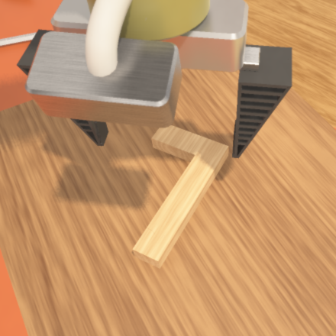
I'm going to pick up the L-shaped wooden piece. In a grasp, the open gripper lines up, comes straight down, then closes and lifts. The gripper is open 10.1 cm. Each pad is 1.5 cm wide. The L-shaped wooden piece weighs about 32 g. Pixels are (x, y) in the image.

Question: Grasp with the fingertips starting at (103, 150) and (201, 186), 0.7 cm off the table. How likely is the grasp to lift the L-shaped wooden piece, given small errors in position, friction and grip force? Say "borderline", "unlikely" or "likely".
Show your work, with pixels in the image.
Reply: Way in: a finger hits the L-shaped wooden piece at (206, 176).
Answer: unlikely
